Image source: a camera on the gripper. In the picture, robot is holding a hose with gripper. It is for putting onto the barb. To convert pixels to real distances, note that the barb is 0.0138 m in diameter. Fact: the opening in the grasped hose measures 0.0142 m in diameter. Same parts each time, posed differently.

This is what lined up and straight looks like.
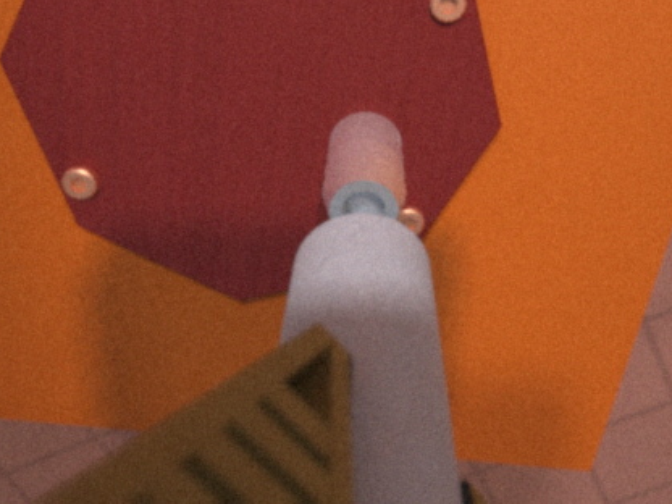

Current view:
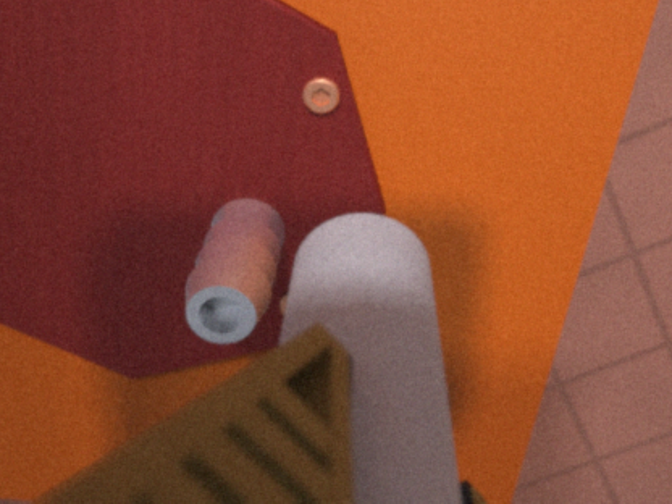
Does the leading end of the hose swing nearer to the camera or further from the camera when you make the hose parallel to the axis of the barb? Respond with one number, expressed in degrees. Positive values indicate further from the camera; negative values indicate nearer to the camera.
0

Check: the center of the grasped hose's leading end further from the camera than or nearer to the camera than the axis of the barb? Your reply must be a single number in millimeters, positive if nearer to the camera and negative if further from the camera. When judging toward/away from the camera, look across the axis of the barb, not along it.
19.1

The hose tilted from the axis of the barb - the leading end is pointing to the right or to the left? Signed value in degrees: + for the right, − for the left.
0

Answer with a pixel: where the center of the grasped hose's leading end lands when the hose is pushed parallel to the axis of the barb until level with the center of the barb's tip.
(363, 230)

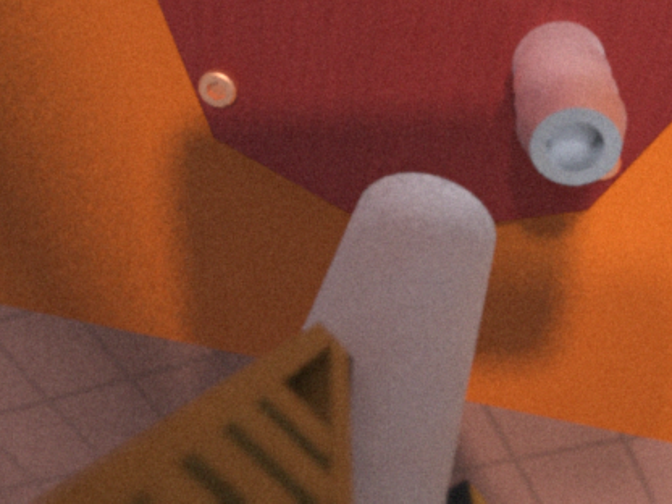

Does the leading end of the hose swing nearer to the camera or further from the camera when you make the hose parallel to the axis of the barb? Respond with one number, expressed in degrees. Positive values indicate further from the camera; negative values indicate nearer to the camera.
8

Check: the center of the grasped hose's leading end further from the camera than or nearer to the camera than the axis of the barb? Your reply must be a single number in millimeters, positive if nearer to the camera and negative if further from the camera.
-10.6

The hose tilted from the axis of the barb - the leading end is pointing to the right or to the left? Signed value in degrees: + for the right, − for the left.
8

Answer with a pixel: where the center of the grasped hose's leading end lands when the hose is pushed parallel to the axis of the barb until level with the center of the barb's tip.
(426, 217)
